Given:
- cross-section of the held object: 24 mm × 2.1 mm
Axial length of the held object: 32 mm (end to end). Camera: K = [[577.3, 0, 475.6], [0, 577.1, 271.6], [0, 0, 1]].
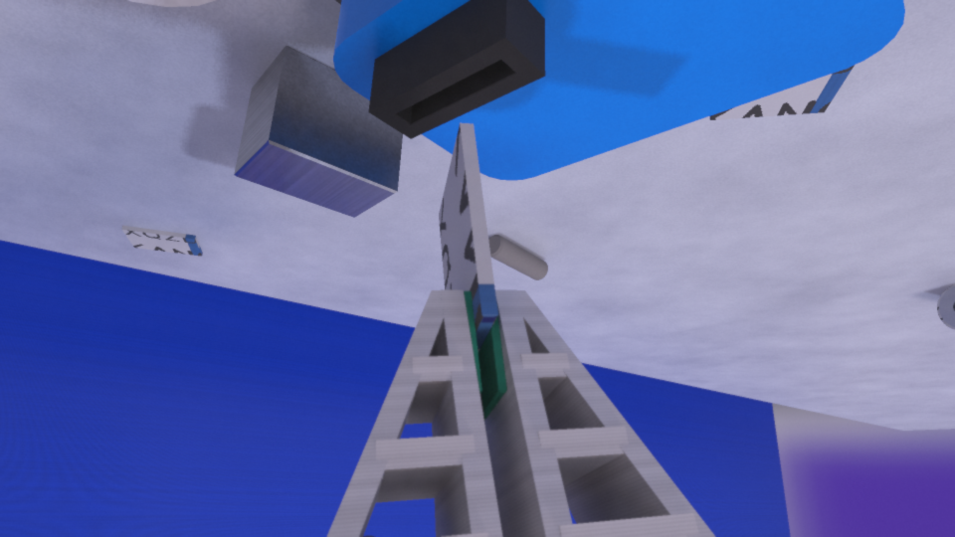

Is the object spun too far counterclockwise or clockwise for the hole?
Counterclockwise
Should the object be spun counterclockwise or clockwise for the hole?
Clockwise
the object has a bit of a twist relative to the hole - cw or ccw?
ccw
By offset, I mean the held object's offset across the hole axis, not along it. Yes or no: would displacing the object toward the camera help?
No
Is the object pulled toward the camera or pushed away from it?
pulled
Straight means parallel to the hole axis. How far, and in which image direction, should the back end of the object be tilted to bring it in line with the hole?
7° to the left
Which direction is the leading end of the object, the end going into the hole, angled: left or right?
left
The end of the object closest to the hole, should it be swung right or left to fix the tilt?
It should be swung right.
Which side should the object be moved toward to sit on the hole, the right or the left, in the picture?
left
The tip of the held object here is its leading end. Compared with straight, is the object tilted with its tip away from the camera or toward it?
It's tilted with its tip away from the camera.
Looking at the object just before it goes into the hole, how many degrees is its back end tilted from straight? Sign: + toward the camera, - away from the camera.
+9°
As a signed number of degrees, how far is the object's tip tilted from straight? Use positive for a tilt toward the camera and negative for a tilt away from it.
-9°
